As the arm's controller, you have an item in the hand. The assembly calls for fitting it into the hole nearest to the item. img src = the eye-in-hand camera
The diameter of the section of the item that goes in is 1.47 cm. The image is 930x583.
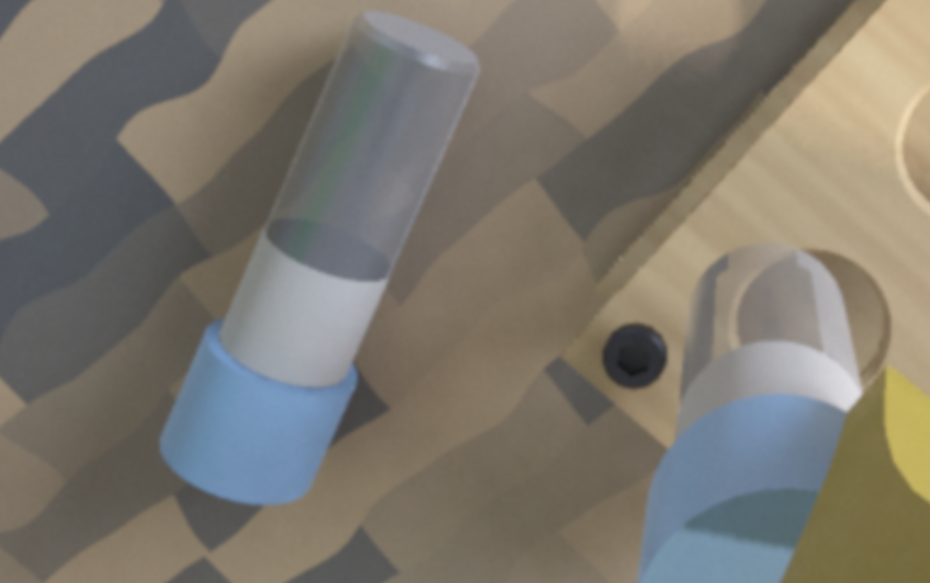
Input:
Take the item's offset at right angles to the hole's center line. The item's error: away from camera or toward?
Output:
Toward the camera.
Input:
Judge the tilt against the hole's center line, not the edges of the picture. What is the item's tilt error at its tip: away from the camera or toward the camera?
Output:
The tip is off by 2° toward the camera.
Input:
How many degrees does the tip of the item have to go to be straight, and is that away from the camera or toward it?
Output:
2°, away from the camera
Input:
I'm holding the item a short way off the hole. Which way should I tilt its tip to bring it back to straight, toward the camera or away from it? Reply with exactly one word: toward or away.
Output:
away
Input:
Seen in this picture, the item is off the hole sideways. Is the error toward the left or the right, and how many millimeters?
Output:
Toward the left, 4.3 mm
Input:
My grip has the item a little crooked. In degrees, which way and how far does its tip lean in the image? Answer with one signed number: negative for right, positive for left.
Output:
2°
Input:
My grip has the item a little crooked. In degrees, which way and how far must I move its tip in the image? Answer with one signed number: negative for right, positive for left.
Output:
-2°
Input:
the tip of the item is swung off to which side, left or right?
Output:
left
